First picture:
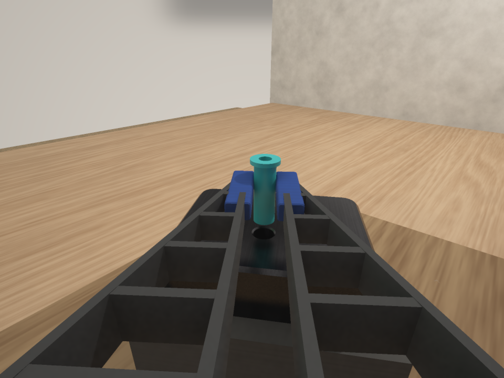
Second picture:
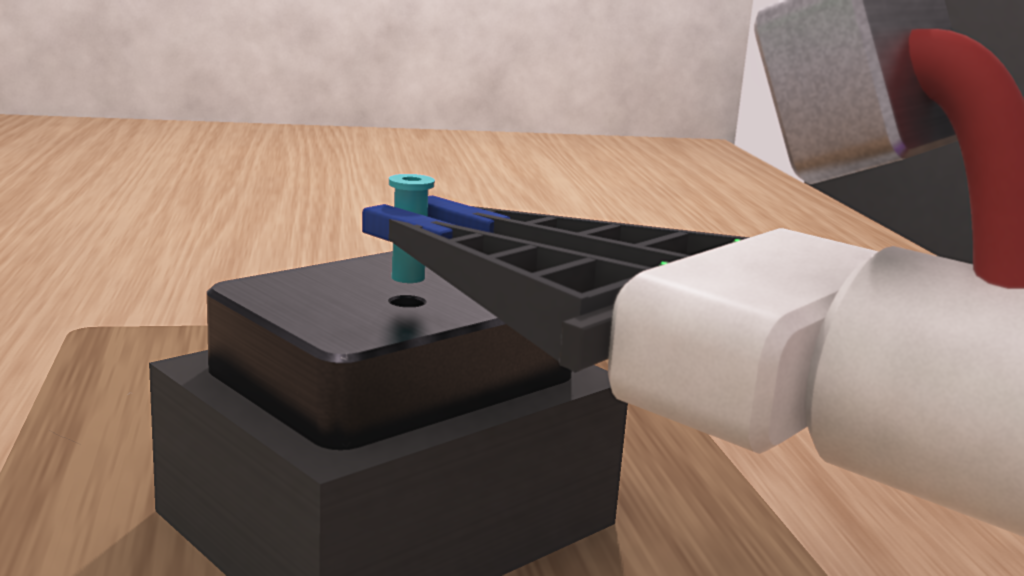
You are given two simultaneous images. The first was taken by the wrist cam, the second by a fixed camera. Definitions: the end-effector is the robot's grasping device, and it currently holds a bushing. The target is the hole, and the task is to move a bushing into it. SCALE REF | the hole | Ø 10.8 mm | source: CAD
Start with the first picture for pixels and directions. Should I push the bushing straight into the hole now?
Yes. It's lined up and straight, so push it straight in.
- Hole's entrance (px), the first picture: (263,232)
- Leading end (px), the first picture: (263,219)
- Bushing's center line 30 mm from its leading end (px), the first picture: (265,163)
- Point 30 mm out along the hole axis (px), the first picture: (264,178)
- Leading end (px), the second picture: (408,278)
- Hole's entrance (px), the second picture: (407,301)
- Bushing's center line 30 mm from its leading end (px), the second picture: (411,185)
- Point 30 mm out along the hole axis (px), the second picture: (410,209)
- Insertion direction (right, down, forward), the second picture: [-0.06, 0.95, 0.31]
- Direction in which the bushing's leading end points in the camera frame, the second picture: [-0.06, 0.95, 0.31]
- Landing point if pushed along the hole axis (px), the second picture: (407,301)
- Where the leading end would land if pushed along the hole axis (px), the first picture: (263,232)
